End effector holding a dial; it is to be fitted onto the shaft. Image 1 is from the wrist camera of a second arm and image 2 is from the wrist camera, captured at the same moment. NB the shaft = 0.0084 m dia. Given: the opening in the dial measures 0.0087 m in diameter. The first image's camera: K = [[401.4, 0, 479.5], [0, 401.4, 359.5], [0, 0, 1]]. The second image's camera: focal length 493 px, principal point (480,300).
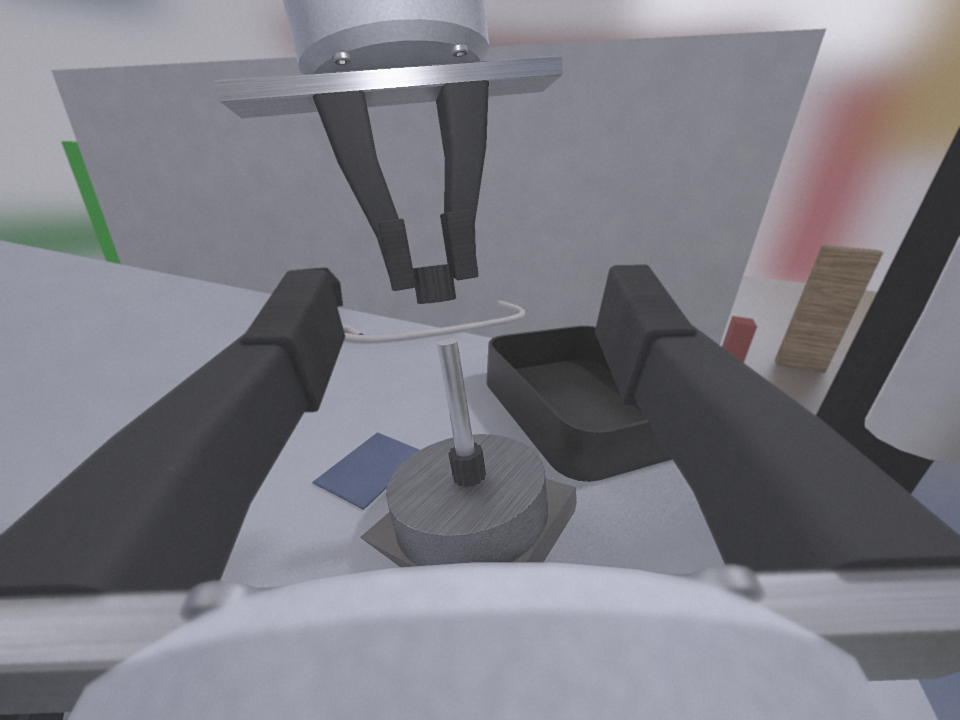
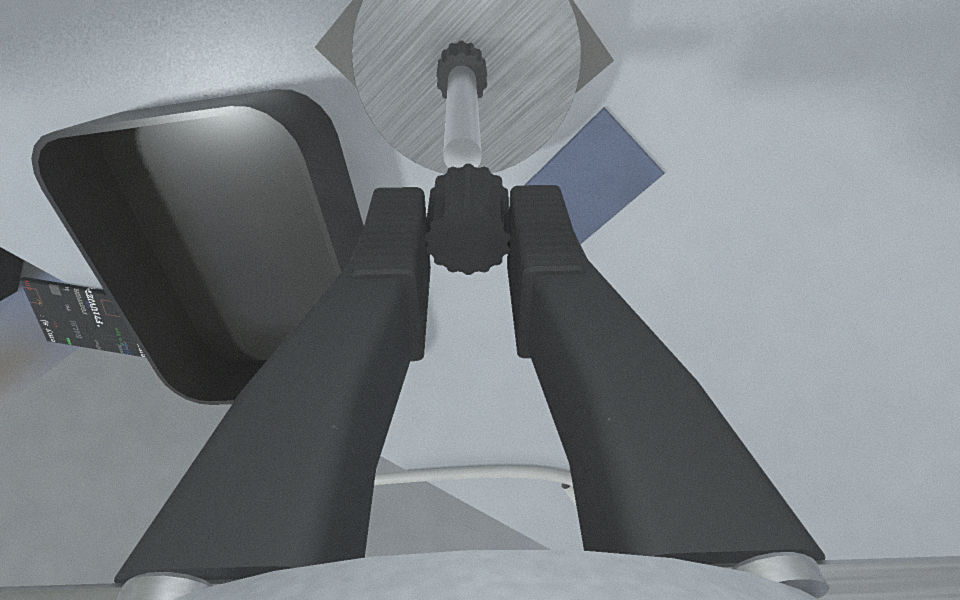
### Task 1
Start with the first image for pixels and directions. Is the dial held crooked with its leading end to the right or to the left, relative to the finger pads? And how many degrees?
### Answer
left, 2°
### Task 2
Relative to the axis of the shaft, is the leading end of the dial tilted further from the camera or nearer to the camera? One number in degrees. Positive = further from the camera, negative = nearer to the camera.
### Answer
-7
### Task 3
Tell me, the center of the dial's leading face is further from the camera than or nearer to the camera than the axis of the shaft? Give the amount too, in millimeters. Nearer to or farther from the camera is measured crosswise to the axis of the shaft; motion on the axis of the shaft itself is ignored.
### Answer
further, 0.8 mm
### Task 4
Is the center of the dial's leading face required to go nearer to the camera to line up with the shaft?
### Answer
yes
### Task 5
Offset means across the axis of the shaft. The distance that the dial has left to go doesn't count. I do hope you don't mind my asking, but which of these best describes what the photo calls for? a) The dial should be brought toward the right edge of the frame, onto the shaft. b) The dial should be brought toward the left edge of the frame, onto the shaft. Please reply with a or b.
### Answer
a
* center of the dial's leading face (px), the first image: (436,301)
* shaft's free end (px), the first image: (447,341)
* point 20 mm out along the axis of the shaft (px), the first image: (438,292)
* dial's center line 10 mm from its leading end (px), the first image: (433,275)
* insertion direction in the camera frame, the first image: [0.13, 0.93, 0.34]
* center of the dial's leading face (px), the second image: (469,198)
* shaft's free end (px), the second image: (462,156)
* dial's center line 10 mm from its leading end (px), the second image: (468,231)
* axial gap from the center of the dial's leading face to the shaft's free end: 16.8 mm
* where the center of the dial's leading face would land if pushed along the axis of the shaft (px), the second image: (468,160)
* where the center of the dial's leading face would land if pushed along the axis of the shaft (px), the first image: (443,341)
